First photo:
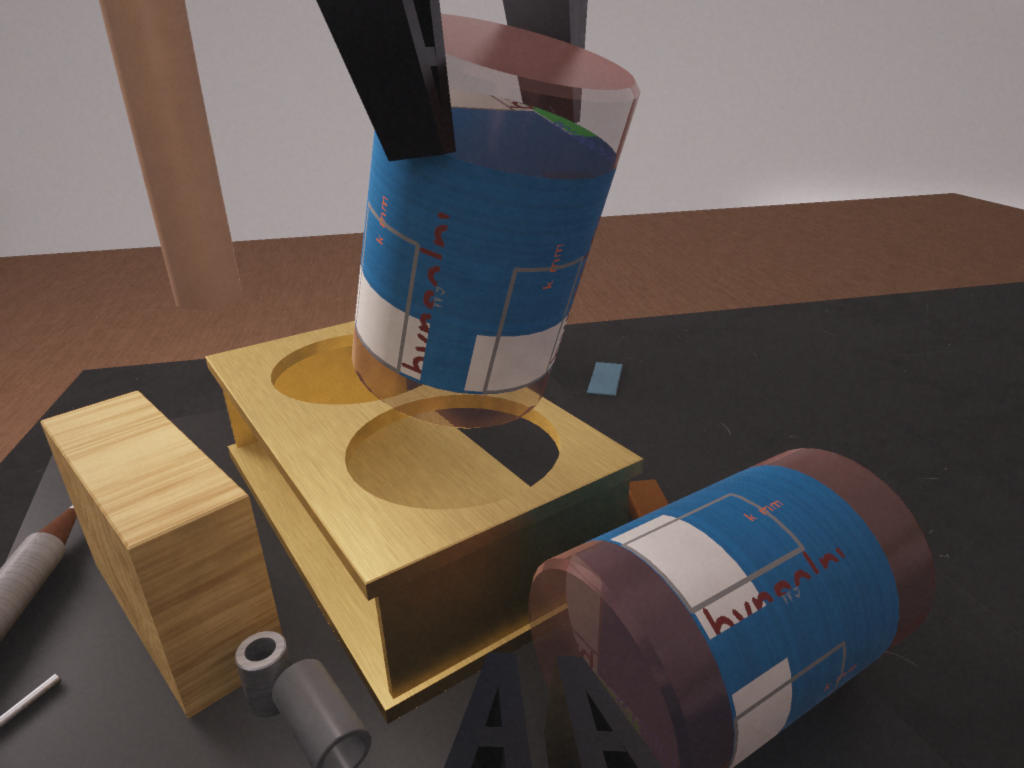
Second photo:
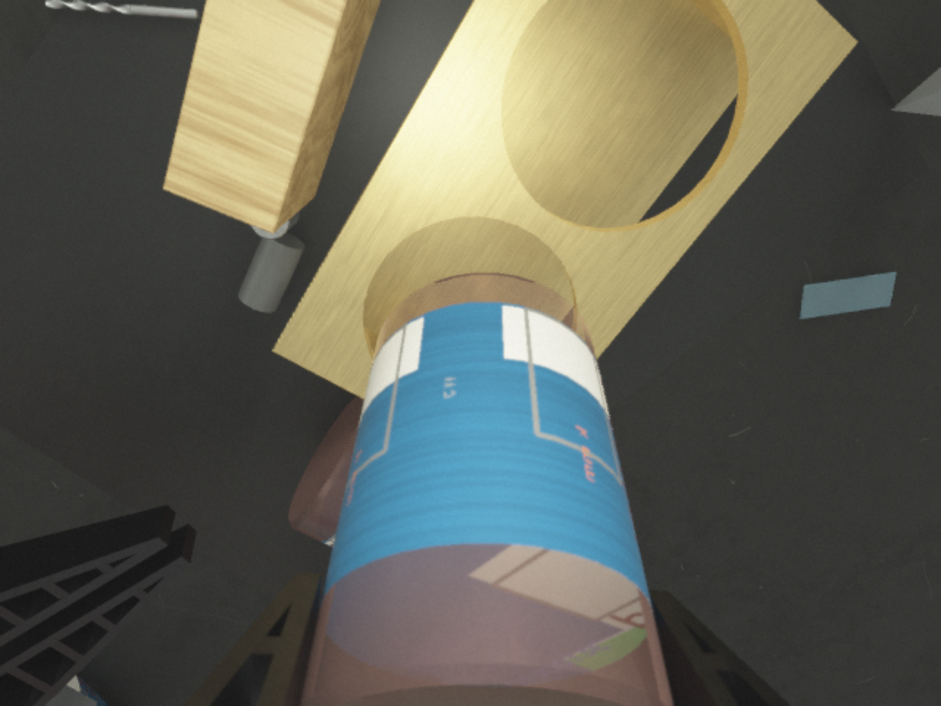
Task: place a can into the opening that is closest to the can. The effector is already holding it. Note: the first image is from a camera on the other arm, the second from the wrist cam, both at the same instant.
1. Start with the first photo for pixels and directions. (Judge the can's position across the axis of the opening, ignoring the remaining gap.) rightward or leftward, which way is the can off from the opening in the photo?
rightward
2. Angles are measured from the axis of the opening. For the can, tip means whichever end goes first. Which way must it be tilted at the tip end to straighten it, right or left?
right
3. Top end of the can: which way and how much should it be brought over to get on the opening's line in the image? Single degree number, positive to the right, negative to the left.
-13°
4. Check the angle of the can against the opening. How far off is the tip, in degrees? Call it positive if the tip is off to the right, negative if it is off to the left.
-13°
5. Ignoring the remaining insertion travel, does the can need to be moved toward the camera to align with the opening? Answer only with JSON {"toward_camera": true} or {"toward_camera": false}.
{"toward_camera": true}
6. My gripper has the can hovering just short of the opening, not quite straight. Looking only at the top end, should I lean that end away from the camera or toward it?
Away from the camera.
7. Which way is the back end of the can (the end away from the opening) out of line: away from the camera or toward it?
Toward it
